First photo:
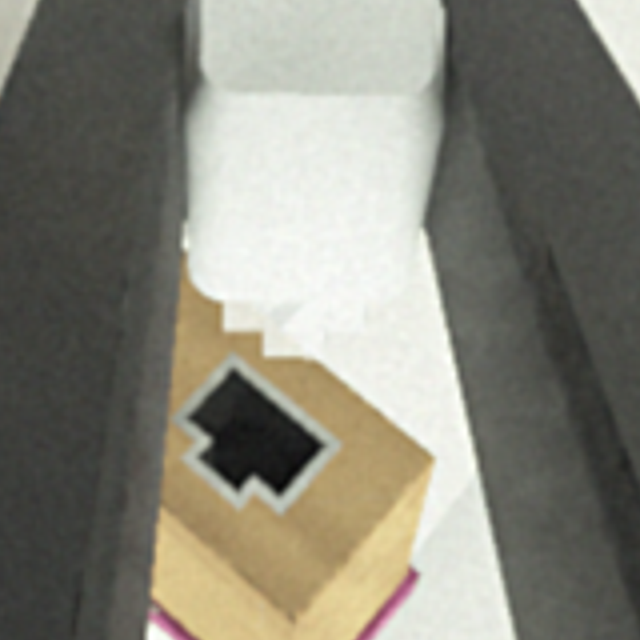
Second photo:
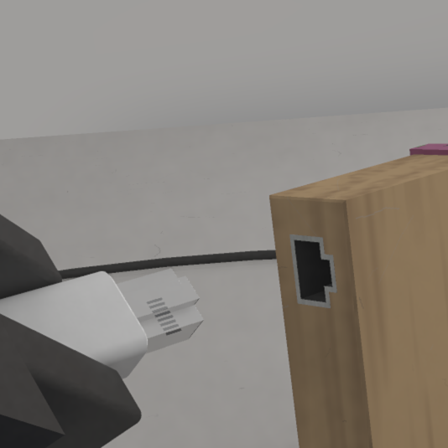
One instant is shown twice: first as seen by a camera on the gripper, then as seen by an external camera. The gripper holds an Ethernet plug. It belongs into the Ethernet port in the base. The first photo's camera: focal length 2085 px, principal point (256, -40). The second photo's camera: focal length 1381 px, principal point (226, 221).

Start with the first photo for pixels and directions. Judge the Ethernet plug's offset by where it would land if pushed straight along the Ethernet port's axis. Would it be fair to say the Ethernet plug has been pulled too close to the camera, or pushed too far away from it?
pushed
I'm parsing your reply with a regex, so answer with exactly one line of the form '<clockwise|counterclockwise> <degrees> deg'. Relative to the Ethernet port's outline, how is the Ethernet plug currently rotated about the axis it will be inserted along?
counterclockwise 40 deg
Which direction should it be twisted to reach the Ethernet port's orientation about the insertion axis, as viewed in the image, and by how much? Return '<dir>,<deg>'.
clockwise,40
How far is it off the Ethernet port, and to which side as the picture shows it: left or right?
3.0 mm to the right
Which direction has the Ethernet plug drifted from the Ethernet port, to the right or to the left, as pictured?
It has drifted to the right.
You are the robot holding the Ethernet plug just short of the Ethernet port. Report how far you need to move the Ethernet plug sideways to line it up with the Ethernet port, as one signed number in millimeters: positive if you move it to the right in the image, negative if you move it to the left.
-3.0 mm
